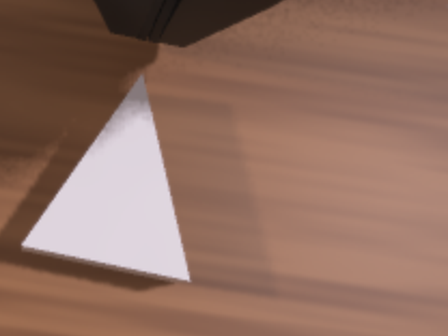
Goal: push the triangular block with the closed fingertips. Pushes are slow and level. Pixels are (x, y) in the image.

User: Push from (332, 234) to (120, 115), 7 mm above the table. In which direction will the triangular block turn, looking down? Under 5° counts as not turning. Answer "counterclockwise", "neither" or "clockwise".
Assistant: counterclockwise
